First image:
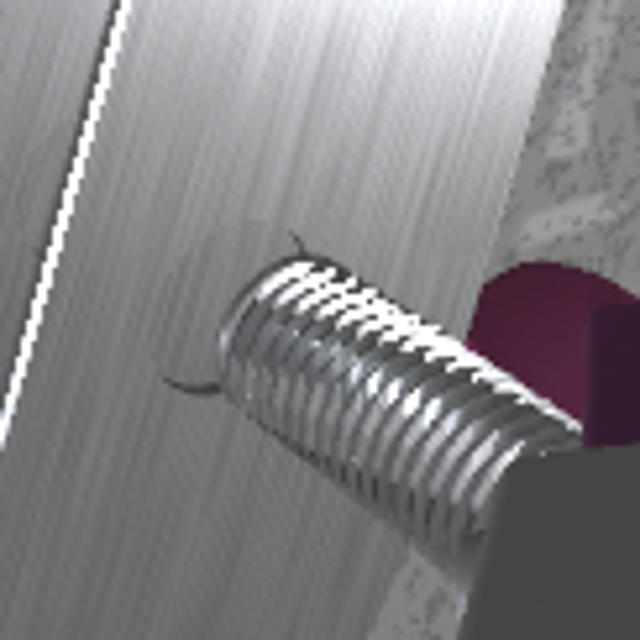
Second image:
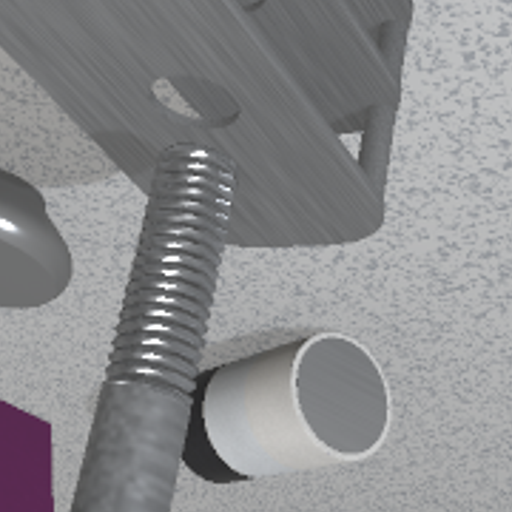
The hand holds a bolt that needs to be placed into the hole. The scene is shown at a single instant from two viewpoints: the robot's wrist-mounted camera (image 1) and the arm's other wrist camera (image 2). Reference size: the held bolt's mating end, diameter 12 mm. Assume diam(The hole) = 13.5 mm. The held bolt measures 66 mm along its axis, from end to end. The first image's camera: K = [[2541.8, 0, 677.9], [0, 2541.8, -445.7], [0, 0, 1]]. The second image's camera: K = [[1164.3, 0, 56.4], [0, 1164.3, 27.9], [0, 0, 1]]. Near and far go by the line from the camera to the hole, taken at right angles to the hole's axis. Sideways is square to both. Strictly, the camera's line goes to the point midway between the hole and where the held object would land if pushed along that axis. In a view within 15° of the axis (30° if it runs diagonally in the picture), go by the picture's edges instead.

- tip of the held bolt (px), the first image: (284, 331)
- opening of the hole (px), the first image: (232, 308)
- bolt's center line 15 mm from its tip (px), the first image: (407, 421)
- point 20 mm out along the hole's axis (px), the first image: (379, 439)
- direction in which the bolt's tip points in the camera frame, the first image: [-0.65, -0.17, 0.74]
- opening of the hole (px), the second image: (194, 102)
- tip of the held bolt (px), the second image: (199, 163)
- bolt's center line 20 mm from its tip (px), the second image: (169, 295)
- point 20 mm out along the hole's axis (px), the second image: (162, 222)
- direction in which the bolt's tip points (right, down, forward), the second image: [0.26, -0.82, 0.52]
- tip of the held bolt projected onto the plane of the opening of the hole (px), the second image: (212, 110)
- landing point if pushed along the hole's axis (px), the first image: (221, 276)

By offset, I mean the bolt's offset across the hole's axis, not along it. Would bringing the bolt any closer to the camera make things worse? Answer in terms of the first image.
Yes

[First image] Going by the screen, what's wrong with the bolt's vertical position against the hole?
It's high

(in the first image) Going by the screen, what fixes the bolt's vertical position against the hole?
Bring it lower

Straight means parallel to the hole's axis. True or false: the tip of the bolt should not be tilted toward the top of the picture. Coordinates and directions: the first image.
False

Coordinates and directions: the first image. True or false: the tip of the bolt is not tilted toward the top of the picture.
True

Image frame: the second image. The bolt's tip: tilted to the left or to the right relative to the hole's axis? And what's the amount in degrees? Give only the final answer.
1° left

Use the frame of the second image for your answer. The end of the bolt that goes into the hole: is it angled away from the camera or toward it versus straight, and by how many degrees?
Toward the camera, 3°

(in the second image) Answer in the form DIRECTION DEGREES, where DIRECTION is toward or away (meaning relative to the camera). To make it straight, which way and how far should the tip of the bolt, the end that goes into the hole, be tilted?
away 3
